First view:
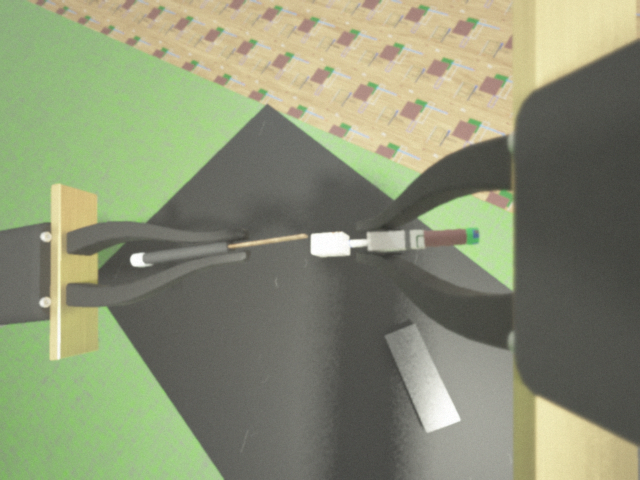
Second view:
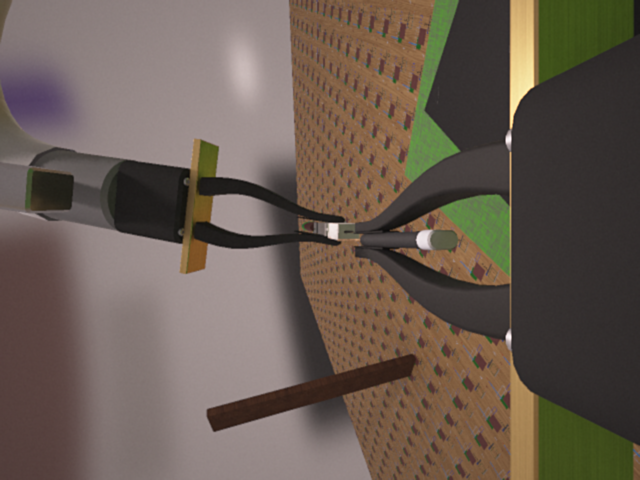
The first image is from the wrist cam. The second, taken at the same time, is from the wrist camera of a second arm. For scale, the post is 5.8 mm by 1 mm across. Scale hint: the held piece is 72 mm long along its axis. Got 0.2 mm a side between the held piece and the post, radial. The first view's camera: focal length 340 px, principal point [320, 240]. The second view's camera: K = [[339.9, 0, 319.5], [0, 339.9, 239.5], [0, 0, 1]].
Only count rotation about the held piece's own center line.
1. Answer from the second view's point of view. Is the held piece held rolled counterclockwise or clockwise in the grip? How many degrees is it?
counterclockwise, 8°

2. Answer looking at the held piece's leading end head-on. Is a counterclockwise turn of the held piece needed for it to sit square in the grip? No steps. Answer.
no
